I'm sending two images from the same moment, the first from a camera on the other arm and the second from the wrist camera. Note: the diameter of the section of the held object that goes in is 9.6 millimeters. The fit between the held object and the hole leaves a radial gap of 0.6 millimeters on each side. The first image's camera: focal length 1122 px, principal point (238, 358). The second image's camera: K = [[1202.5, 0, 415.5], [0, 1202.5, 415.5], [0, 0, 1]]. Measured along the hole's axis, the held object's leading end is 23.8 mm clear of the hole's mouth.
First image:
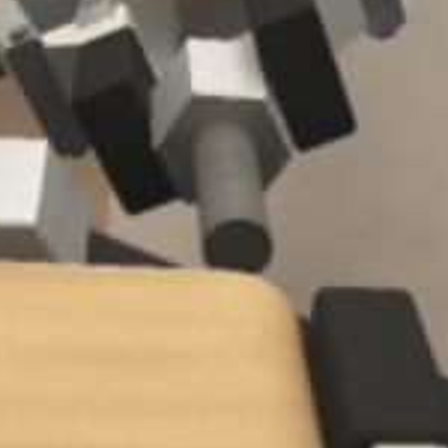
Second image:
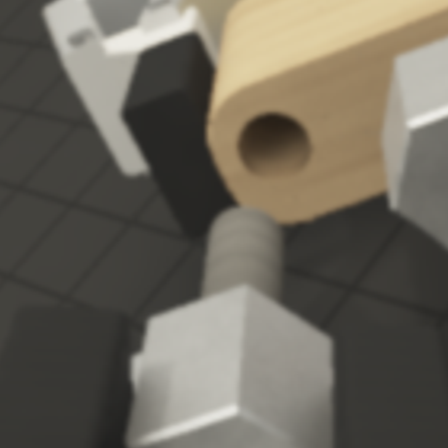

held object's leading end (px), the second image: (247, 240)
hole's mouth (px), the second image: (274, 147)
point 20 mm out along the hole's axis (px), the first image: (211, 257)
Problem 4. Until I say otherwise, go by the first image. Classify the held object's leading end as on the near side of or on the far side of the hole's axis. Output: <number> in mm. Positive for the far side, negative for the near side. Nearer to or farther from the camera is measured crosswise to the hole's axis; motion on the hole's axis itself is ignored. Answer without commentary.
1.7
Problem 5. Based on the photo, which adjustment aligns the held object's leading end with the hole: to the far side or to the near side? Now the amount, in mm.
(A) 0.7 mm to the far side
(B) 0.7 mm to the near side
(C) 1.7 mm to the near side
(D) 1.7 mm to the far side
C
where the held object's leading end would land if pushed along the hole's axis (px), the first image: (252, 354)
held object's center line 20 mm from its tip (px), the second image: (240, 321)
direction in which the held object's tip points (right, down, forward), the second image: [-0.08, -0.59, 0.80]
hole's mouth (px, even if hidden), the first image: (220, 346)
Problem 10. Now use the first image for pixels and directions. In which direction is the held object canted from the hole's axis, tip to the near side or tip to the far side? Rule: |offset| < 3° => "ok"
ok
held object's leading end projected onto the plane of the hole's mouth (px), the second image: (253, 162)
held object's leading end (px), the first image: (237, 250)
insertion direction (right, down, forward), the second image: [-0.08, -0.59, 0.80]
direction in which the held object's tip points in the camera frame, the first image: [0.07, 0.58, -0.81]
